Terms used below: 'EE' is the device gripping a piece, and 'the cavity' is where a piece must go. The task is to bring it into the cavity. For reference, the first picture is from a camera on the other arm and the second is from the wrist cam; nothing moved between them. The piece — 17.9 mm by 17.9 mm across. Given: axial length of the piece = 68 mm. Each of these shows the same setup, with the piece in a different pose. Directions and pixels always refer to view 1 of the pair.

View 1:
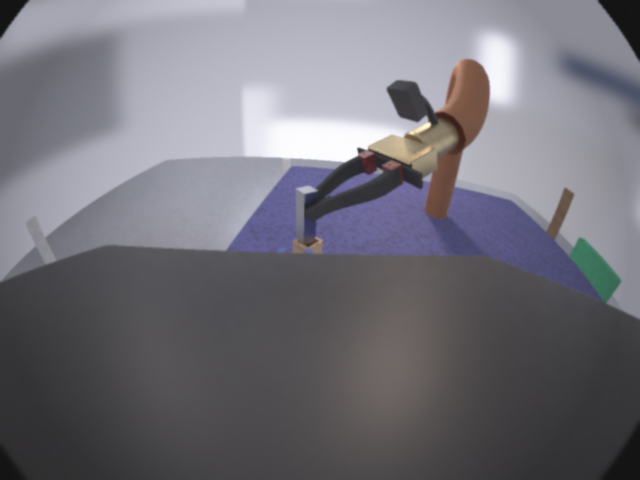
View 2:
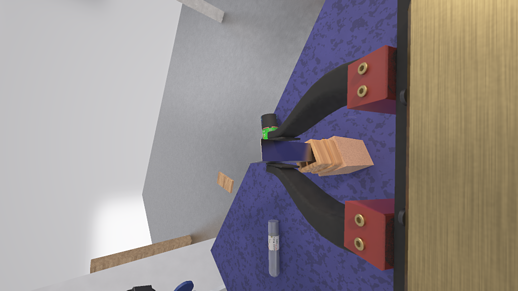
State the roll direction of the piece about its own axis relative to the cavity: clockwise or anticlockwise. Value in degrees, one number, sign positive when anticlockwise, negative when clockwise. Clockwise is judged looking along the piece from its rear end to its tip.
-15
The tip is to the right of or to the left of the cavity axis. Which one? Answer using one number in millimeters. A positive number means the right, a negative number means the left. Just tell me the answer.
-3
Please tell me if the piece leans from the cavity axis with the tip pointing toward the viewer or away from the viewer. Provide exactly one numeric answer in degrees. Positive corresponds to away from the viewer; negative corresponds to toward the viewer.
0
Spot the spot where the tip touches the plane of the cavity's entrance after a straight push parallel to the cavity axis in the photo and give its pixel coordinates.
(305, 239)
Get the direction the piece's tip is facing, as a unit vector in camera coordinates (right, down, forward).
[-0.04, 0.82, 0.56]

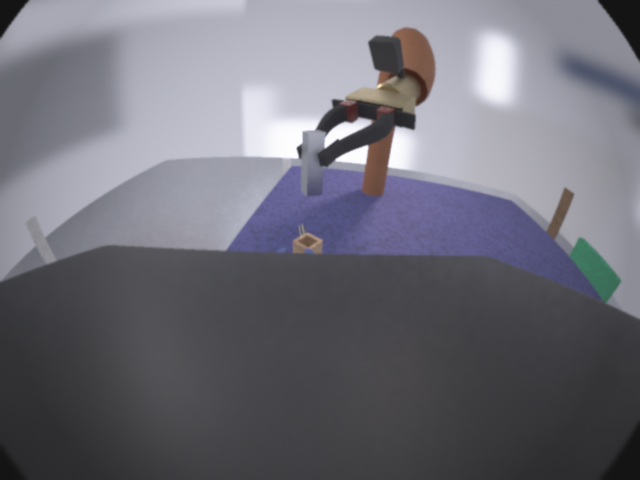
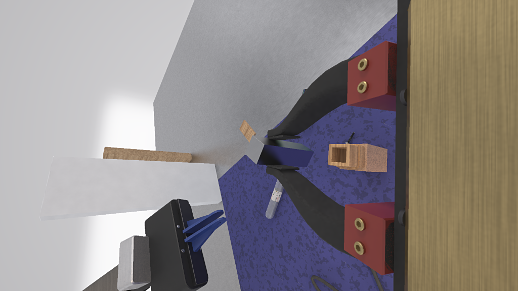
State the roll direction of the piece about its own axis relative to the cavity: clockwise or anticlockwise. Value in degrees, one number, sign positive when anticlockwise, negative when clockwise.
-26
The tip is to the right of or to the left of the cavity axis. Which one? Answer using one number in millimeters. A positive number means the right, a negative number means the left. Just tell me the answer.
2
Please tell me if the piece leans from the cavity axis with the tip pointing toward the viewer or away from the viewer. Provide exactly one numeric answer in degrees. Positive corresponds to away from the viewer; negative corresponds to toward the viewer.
0
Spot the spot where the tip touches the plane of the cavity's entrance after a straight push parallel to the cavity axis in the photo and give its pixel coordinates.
(309, 243)
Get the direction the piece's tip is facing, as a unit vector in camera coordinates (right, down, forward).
[-0.04, 0.82, 0.56]

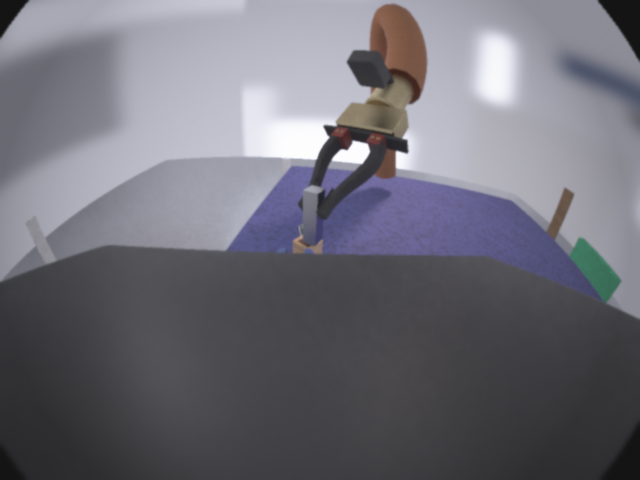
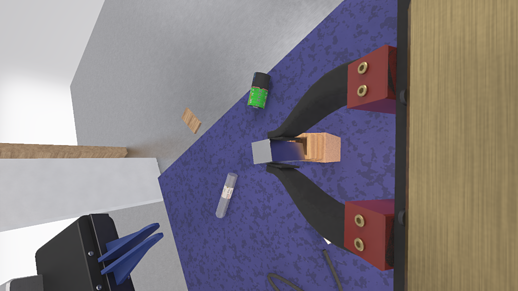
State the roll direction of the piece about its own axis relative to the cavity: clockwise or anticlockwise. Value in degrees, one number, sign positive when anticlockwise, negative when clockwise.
11
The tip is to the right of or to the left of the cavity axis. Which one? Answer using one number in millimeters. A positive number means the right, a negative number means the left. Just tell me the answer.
6
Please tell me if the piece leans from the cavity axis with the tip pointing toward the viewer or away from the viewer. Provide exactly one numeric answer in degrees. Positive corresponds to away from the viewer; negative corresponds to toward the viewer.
0
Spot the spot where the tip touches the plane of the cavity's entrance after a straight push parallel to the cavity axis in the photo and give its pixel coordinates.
(312, 243)
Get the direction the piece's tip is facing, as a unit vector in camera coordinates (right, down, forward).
[-0.04, 0.82, 0.56]

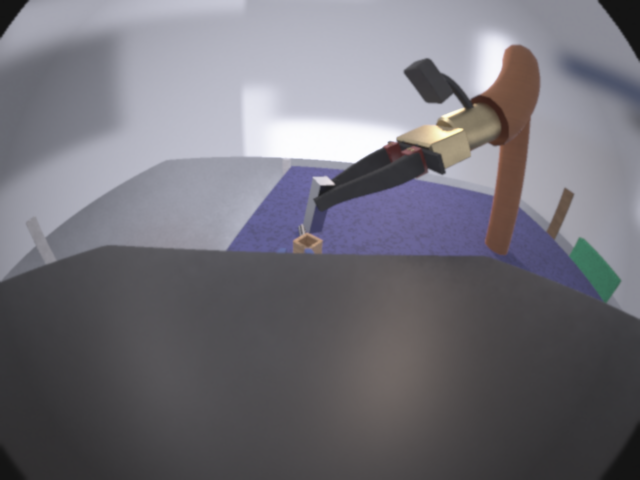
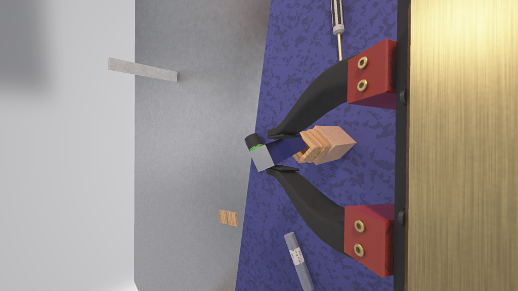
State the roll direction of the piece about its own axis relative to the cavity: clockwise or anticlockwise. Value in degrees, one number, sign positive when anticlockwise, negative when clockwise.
-23
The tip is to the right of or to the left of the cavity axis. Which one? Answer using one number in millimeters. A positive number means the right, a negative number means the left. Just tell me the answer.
5
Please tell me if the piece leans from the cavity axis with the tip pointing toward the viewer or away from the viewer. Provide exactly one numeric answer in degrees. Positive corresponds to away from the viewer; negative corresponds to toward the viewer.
7
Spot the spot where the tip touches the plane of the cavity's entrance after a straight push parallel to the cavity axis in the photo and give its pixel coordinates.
(311, 238)
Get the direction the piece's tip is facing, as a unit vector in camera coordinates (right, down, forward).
[-0.19, 0.73, 0.66]

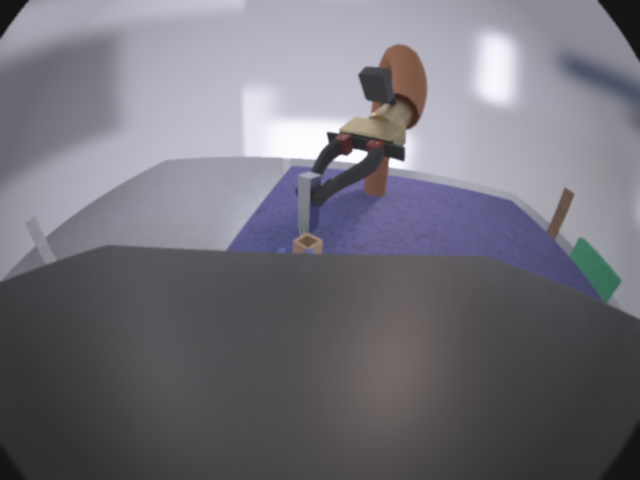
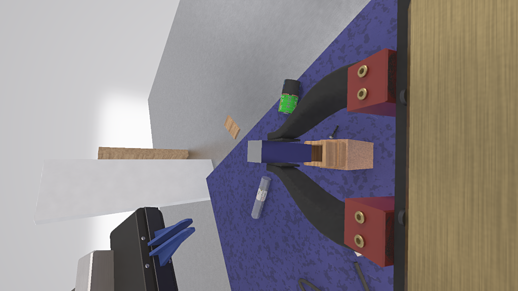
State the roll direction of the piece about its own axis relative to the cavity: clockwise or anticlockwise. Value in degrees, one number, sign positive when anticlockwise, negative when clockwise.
0
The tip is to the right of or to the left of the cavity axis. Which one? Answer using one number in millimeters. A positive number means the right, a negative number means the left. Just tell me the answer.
0
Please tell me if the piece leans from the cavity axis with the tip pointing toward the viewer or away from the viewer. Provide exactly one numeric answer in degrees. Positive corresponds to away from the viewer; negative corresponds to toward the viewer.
0
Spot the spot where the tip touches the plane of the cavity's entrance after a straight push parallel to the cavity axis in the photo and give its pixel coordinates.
(307, 240)
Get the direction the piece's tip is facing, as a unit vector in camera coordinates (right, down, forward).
[-0.04, 0.82, 0.56]

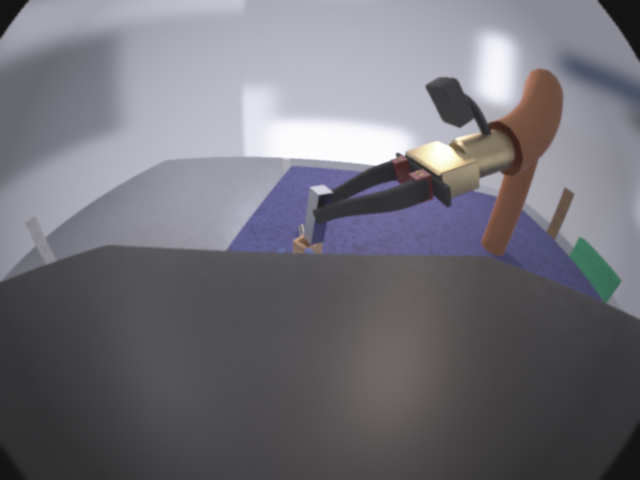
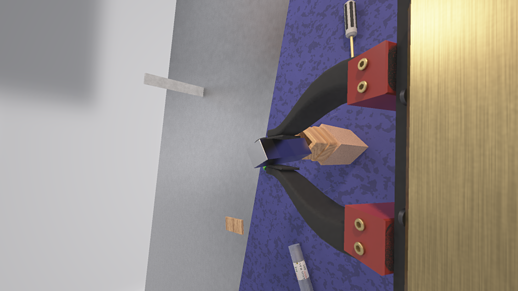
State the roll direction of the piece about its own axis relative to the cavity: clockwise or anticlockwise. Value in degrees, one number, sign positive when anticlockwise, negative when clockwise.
-18
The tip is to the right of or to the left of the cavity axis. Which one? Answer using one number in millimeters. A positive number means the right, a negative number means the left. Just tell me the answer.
7
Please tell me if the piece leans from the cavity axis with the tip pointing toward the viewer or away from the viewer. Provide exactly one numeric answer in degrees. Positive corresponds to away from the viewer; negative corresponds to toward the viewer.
5
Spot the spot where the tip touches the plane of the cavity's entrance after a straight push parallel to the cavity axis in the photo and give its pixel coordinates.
(313, 244)
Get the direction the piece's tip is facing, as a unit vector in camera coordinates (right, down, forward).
[-0.12, 0.77, 0.63]
